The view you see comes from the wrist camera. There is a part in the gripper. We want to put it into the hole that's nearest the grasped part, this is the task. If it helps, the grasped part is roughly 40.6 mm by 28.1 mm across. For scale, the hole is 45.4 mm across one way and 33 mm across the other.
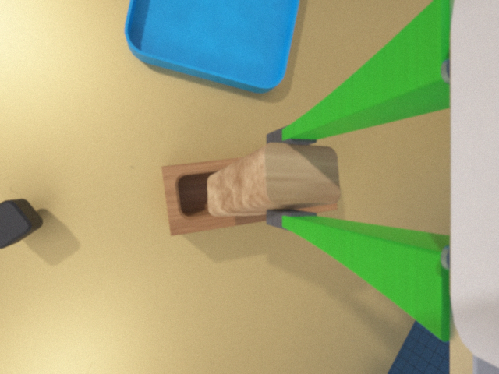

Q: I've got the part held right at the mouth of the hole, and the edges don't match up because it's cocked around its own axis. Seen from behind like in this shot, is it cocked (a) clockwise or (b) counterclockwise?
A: a

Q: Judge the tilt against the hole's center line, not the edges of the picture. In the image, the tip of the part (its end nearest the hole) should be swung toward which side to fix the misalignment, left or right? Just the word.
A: right

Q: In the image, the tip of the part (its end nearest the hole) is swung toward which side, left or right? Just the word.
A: left

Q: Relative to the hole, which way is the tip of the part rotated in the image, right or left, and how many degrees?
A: Left, 10 degrees

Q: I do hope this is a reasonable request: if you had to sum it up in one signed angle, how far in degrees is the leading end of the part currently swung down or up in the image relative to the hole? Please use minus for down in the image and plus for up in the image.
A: -9°

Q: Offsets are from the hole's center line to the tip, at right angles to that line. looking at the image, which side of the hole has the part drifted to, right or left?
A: right
